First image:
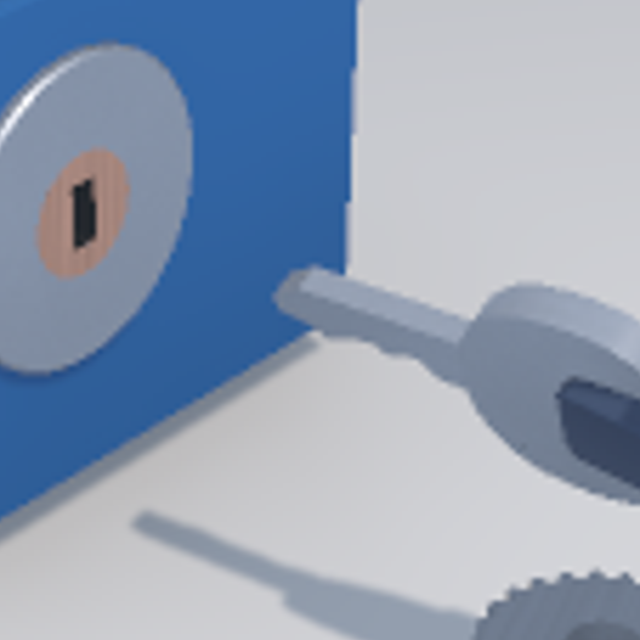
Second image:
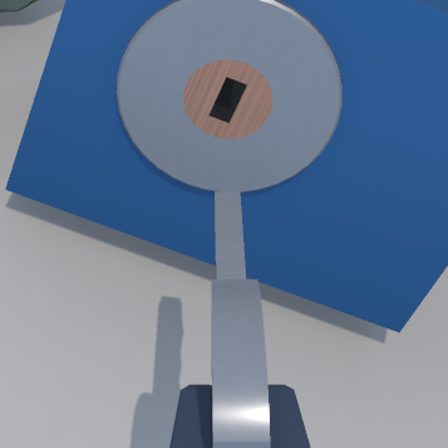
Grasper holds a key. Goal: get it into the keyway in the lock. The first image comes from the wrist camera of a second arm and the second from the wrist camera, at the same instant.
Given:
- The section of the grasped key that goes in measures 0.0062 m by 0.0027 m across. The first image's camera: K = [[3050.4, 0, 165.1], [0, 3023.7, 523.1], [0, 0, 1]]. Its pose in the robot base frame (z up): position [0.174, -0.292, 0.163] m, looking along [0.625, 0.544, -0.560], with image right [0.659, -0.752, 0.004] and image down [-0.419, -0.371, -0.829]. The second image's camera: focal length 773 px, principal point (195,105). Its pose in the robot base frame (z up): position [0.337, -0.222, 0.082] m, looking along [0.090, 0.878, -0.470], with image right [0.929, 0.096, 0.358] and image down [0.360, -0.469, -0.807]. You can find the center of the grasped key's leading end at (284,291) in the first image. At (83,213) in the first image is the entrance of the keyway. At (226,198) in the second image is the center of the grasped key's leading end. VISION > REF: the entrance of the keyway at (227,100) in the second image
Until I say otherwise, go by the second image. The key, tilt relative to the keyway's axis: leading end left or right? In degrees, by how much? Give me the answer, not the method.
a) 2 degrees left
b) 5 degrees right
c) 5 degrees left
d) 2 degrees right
c

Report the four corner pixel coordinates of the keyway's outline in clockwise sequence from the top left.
(226,76), (247,84), (229,123), (208,115)

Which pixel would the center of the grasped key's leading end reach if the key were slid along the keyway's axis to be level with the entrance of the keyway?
(235,105)

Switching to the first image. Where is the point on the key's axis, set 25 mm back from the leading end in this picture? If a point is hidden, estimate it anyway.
(538,380)

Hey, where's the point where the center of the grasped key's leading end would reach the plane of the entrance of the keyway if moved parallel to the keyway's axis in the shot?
(92,211)

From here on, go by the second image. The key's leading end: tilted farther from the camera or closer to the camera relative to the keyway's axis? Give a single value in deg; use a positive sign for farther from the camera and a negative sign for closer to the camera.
-1

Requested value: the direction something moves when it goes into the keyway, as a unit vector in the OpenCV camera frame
[0.09, -0.47, 0.88]

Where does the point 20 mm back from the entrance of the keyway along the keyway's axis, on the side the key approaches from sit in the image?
(218,182)

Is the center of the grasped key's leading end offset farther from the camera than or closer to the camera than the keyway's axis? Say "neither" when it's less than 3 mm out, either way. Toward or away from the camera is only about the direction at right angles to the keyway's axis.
neither

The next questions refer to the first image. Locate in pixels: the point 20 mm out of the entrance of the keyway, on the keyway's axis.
(257,286)

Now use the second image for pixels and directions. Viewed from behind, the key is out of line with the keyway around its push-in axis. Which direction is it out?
Counterclockwise

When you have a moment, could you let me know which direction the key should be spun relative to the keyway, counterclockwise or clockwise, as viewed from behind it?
Clockwise

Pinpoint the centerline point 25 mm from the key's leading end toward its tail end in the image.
(234,379)

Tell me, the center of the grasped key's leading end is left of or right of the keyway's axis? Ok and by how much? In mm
Right, 1.1 mm

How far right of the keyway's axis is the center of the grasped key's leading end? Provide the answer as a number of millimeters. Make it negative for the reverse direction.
1.1

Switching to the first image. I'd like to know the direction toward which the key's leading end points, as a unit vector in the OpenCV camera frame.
[-0.81, -0.33, 0.48]
